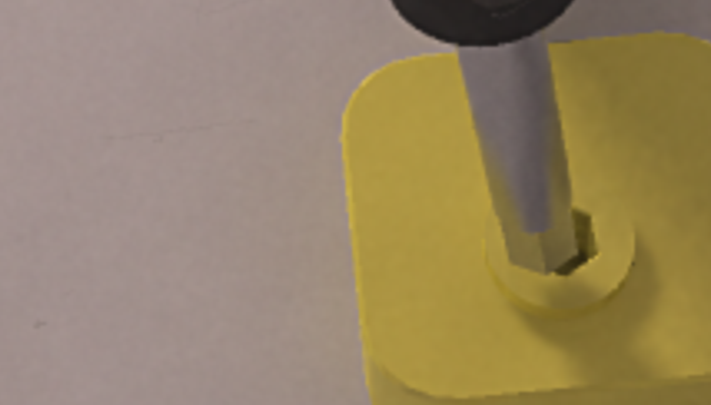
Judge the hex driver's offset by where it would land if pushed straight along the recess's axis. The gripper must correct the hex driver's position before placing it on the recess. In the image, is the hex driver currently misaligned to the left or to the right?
To the left
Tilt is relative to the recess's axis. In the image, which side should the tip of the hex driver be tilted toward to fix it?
Left
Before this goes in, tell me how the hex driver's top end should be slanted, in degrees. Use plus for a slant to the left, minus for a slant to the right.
-8°
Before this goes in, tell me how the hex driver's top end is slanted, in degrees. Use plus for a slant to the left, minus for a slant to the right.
+8°
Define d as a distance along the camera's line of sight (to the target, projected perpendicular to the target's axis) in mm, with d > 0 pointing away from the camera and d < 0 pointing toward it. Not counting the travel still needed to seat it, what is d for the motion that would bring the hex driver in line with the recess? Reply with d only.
3
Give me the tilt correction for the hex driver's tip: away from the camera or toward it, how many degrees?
Away from the camera, 3°
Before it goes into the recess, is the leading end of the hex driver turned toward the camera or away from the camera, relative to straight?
toward
